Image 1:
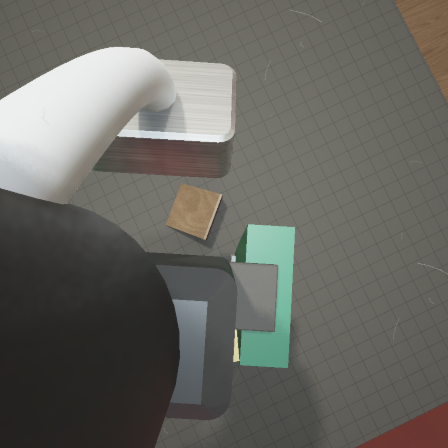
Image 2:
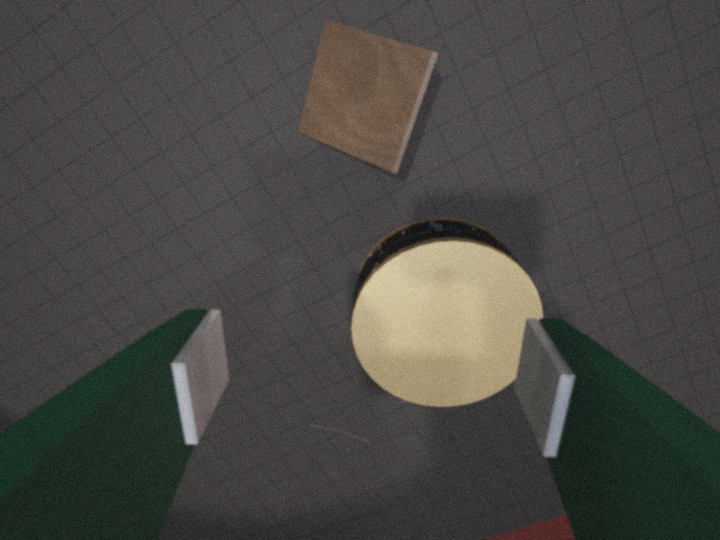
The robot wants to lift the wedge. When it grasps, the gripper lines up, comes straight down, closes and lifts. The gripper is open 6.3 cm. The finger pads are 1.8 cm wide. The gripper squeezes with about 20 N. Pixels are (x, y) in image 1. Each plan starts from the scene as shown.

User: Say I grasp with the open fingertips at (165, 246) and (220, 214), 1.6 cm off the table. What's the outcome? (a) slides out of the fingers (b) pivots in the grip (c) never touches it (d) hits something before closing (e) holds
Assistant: d

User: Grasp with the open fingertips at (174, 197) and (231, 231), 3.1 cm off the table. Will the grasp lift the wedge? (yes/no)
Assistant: no
